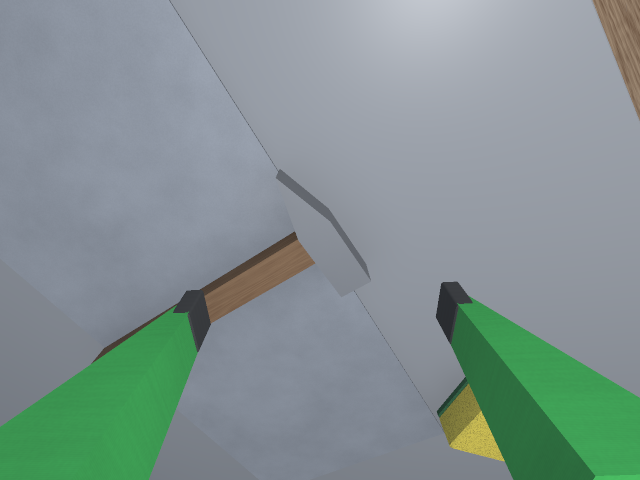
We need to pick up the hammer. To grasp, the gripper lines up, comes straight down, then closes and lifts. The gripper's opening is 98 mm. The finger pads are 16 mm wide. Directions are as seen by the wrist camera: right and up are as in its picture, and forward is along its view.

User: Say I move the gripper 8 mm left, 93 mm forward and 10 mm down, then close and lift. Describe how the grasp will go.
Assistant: A finger hits the hammer on the way in.

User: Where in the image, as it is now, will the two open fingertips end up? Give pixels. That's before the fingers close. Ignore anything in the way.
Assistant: [243, 294] and [378, 289]

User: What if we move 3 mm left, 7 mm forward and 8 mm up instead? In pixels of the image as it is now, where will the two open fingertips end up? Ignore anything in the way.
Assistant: [207, 287] and [426, 280]

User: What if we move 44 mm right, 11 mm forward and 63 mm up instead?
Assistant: [310, 164] and [524, 157]

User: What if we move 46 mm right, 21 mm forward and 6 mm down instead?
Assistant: [317, 310] and [516, 304]

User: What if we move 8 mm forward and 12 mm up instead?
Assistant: [214, 277] and [430, 270]
